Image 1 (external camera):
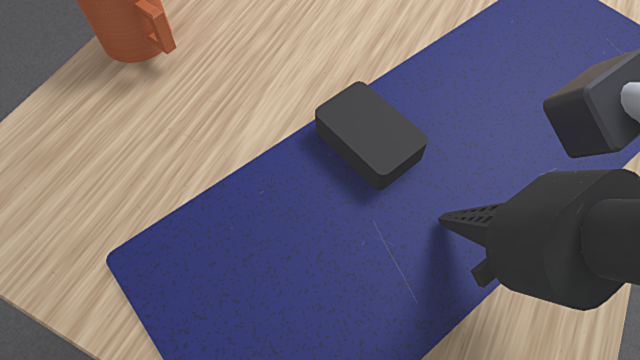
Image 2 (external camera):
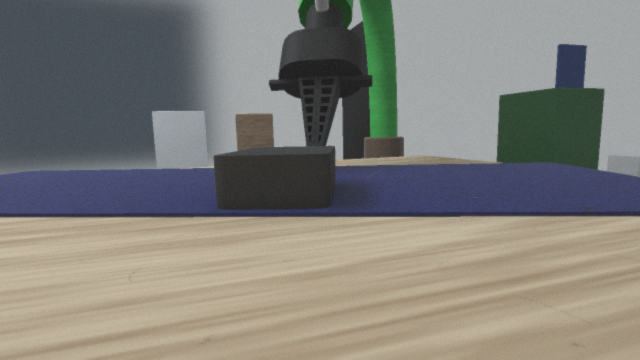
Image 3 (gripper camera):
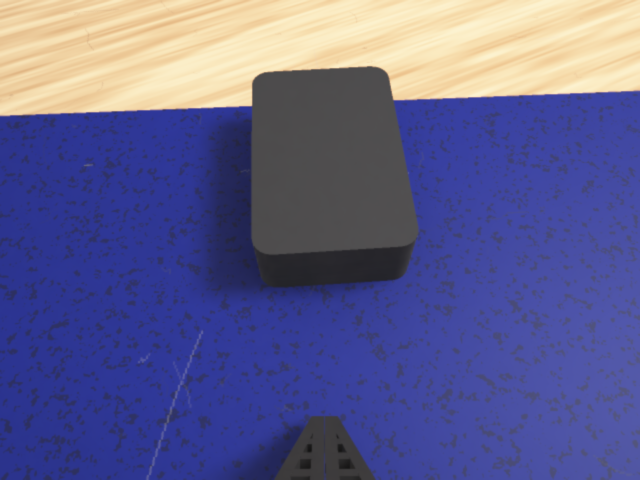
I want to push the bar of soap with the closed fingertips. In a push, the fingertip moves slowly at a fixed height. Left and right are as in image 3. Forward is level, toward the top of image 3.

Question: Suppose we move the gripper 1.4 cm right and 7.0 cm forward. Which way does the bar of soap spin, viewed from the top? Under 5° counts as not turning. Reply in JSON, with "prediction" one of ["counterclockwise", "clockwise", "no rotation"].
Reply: {"prediction": "counterclockwise"}

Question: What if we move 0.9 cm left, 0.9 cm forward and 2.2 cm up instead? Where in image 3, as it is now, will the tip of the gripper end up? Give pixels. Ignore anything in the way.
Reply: (294, 382)
